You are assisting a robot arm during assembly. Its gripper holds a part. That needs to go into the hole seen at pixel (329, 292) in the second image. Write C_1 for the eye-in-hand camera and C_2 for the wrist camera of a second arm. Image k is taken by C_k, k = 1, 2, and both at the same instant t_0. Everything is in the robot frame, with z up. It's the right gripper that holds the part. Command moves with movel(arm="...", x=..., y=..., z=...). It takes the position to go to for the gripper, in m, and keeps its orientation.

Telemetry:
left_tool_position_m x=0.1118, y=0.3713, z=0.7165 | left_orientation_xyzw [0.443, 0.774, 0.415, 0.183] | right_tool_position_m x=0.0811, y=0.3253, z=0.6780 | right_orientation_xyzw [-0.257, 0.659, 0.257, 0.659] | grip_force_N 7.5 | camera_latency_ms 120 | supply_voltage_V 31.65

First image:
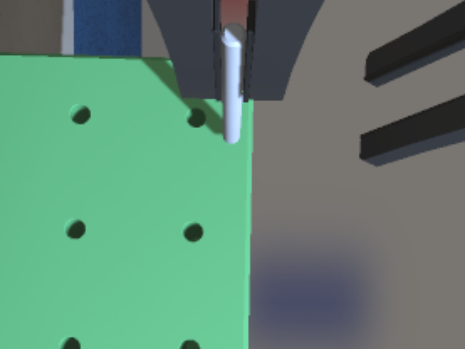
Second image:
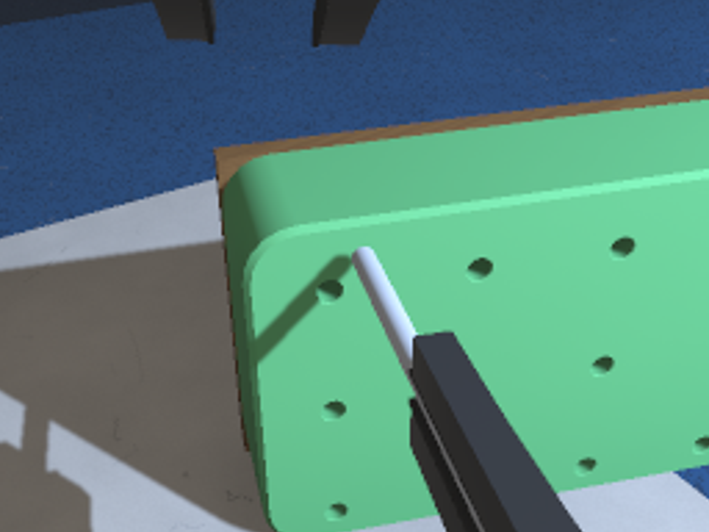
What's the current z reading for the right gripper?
0.6780

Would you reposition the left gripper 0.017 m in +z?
movel(arm="left", x=0.1118, y=0.3713, z=0.7335)
